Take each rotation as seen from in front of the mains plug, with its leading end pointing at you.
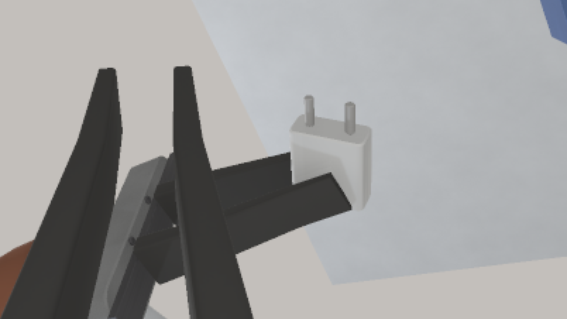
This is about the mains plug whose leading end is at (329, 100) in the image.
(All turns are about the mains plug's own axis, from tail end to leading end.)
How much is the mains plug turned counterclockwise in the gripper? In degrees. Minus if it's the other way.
-17

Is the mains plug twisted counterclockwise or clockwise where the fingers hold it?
Clockwise

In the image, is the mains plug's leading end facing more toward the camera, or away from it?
Toward
